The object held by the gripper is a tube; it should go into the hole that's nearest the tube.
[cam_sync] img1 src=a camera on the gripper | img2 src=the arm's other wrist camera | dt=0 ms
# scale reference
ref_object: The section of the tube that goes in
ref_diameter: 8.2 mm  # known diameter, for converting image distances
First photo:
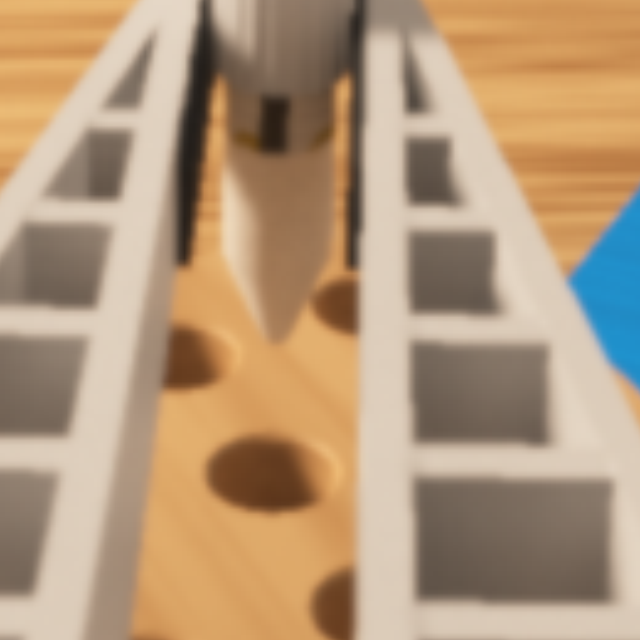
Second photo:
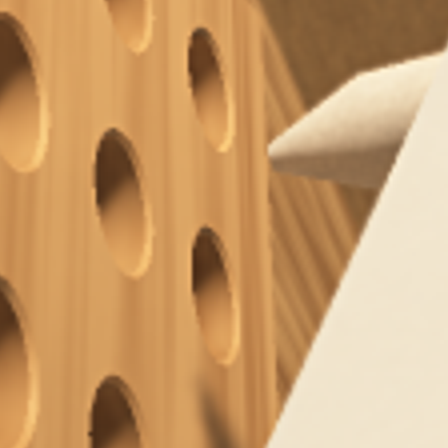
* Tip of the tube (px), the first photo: (276, 336)
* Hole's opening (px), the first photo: (272, 471)
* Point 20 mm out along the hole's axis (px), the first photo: (277, 237)
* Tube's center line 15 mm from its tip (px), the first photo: (280, 157)
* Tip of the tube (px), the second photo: (273, 157)
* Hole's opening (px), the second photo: (124, 202)
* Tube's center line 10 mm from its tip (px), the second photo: (405, 122)
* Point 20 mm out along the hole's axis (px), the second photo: (388, 132)
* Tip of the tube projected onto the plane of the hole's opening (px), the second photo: (127, 196)
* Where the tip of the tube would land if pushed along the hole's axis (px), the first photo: (274, 465)
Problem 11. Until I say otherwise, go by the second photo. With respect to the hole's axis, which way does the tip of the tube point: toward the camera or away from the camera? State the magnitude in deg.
0 degrees
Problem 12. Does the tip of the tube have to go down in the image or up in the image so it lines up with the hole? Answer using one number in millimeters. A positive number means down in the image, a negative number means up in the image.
0
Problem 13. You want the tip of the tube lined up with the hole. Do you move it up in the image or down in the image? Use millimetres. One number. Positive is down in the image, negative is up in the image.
0
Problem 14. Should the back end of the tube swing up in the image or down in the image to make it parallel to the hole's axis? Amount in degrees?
0 degrees
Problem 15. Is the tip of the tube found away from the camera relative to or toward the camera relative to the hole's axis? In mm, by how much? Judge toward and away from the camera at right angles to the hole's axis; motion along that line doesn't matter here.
1 mm away
